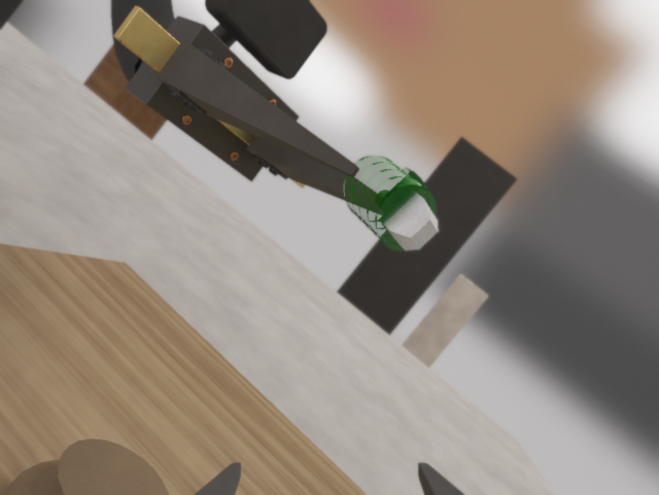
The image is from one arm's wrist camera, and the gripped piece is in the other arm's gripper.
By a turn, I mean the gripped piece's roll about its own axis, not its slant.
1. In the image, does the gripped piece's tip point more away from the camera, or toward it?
toward
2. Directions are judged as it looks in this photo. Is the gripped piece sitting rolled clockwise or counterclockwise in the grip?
clockwise
